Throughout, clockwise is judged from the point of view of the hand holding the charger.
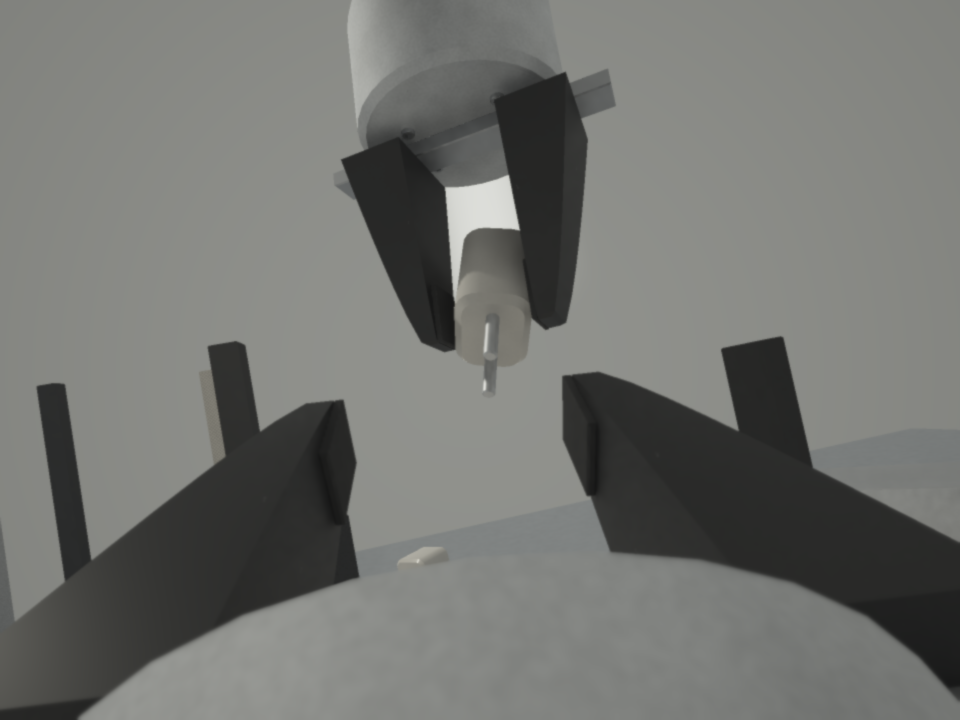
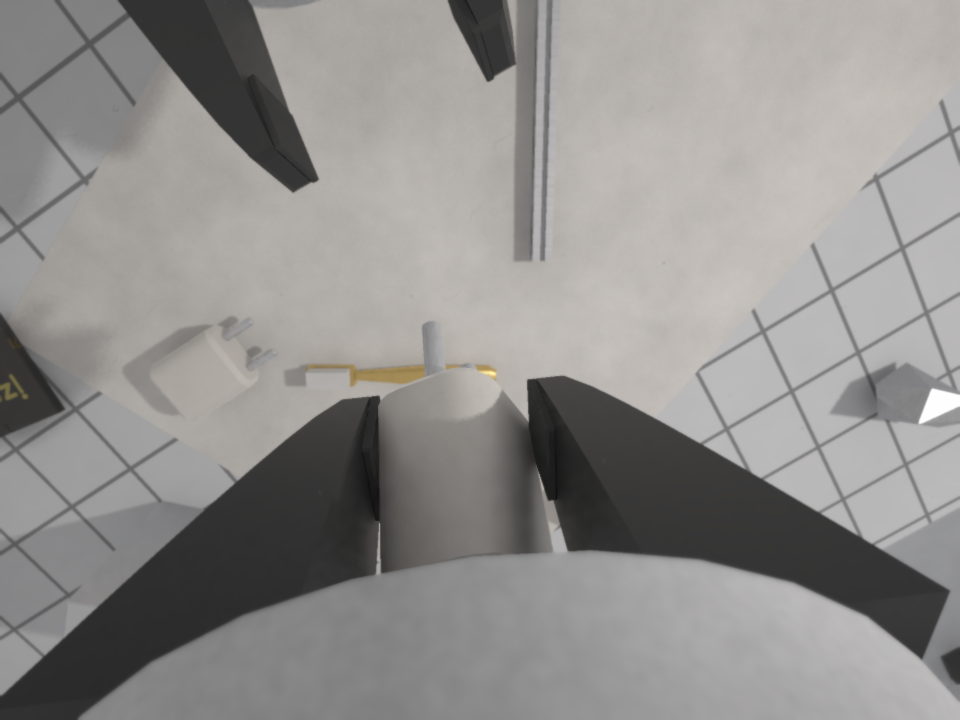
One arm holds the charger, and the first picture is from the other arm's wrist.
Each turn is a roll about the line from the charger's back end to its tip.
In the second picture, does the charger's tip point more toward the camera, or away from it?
away
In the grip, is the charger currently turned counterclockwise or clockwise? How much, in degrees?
counterclockwise, 23°
